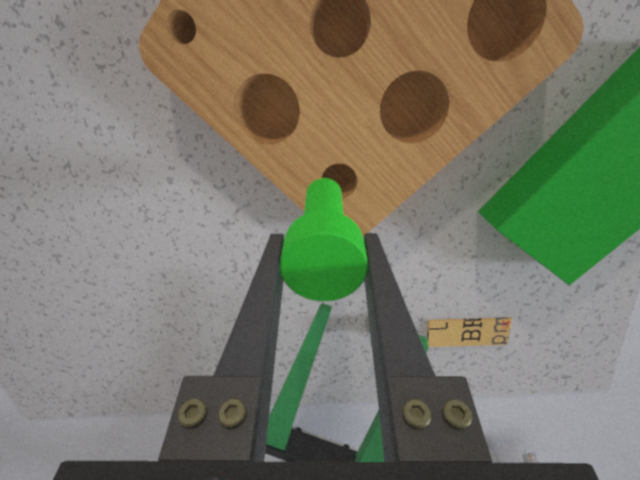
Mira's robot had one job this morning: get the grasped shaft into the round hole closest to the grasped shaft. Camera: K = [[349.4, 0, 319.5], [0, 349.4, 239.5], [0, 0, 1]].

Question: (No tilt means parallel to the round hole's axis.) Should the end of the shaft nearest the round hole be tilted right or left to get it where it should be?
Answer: right

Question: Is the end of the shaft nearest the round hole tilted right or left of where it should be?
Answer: left

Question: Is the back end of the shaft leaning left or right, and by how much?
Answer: Right, 2°

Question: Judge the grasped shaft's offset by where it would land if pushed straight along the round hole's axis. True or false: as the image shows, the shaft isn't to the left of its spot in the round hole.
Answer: False

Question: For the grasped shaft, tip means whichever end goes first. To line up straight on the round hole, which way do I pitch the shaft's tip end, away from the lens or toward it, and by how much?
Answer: Away from the lens, 8°

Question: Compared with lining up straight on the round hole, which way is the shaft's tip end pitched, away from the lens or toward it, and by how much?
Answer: Toward the lens, 8°

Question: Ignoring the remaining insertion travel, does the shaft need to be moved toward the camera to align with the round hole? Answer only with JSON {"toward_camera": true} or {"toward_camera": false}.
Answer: {"toward_camera": true}

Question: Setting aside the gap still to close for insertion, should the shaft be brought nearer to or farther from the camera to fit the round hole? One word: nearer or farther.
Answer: nearer
